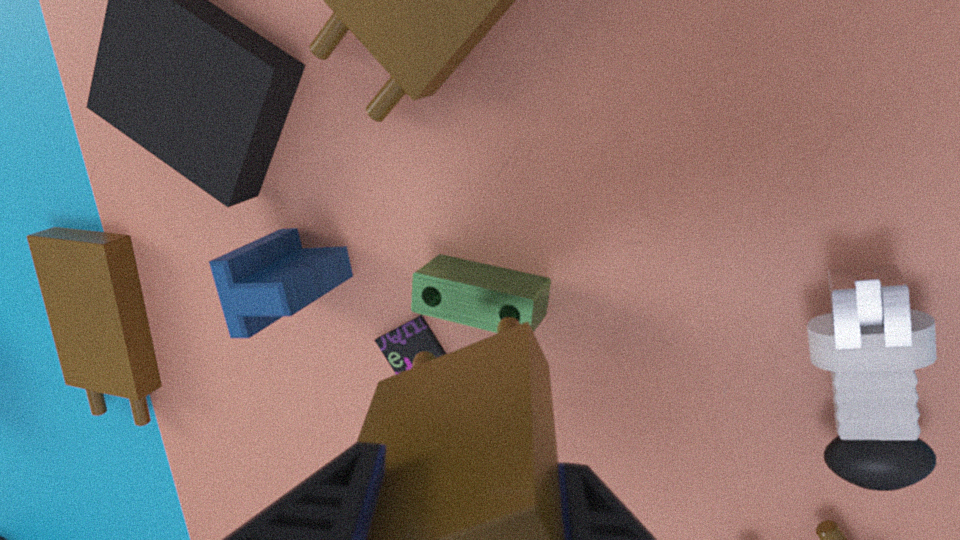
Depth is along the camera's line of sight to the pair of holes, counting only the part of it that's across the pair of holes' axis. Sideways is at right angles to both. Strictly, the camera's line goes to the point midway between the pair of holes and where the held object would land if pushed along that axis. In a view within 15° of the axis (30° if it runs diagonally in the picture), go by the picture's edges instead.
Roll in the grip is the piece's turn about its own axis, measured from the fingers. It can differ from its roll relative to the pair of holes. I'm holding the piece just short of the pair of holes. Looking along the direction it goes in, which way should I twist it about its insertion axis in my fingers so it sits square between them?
Clockwise

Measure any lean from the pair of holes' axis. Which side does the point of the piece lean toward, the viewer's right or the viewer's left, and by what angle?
The viewer's left, 14°

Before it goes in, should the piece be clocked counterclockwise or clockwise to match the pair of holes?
clockwise

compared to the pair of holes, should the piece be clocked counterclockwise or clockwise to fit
clockwise

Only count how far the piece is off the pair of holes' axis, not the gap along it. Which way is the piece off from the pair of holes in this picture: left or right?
right

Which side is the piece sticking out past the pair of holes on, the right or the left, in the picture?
right

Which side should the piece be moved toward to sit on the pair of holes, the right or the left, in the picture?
left
